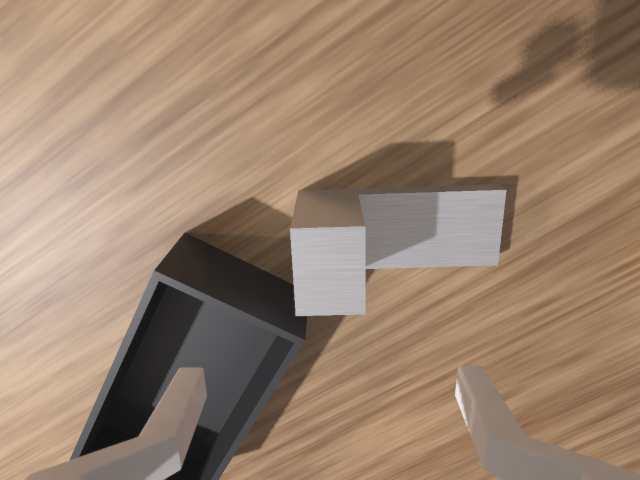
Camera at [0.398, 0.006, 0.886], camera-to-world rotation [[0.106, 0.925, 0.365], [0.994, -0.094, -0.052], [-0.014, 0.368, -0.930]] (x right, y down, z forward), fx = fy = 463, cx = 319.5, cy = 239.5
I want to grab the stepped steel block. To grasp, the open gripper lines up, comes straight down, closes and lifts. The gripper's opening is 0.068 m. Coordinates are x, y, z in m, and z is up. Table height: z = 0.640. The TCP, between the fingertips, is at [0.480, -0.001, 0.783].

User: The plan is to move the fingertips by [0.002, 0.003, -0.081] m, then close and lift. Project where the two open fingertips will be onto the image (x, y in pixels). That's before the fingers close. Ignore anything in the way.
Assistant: [257, 263] and [414, 262]

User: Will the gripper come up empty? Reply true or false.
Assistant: true

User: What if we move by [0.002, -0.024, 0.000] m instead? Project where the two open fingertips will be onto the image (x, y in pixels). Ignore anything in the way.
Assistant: [121, 394] and [368, 393]

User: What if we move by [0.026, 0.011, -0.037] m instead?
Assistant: [273, 372] and [459, 371]

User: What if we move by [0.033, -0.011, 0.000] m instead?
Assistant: [190, 476] and [418, 476]
